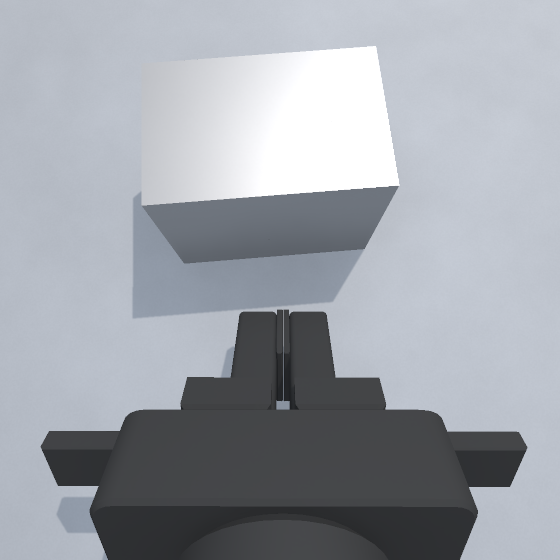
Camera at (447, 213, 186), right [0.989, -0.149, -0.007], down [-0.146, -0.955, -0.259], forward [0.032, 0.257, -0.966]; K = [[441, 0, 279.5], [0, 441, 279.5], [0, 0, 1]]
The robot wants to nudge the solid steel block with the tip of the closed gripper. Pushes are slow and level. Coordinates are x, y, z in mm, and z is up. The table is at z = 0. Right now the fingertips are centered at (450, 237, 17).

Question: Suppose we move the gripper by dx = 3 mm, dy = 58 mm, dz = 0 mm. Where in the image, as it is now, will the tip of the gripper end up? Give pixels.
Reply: (270, 195)

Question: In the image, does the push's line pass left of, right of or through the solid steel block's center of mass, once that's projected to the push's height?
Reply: Through it

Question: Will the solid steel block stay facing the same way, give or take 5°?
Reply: Yes.
